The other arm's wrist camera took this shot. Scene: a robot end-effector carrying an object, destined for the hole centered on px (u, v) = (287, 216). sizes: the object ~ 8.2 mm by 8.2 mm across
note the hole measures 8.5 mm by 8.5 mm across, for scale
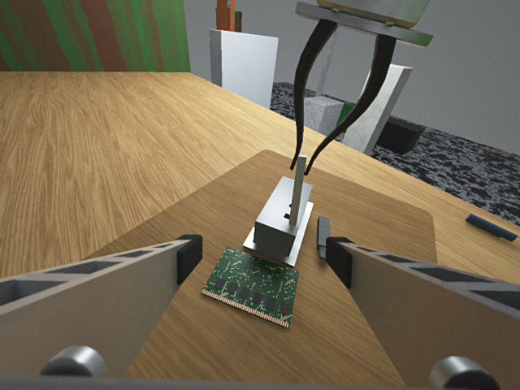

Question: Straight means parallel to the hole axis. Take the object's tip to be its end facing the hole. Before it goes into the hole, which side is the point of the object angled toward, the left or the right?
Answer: It's angled toward the right.

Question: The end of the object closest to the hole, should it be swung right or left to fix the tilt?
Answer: It should be swung left.

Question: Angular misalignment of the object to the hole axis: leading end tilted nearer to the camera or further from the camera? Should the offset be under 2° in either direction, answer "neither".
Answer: nearer

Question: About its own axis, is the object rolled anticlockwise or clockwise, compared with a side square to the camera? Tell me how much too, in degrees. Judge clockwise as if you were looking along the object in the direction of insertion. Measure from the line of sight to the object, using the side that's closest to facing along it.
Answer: Hard to tell from this view: somewhere between 44° clockwise and 5° anticlockwise. I'd look again from closer, or from another side.

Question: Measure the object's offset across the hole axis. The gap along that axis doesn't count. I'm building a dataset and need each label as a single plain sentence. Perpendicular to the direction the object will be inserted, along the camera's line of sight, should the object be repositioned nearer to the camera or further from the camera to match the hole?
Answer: It should be repositioned further from the camera.

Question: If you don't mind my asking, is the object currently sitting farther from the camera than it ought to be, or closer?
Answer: closer

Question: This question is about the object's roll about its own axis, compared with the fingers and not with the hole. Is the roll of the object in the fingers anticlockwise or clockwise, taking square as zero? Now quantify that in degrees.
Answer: Unclear from this view: somewhere between 16° clockwise and 34° anticlockwise. A closer look or another angle would help.

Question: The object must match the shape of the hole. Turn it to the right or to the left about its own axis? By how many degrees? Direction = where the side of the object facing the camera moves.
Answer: Hard to tell from this view: probably between 10° left and 39° right. I'd look again from closer, or from another side.
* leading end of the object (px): (292, 223)
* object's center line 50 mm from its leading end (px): (298, 182)
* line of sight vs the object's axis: 61°
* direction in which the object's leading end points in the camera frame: [-0.06, 0.93, 0.37]
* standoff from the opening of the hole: 1.8 mm
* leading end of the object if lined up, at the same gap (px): (288, 215)
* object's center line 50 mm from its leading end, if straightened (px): (303, 189)
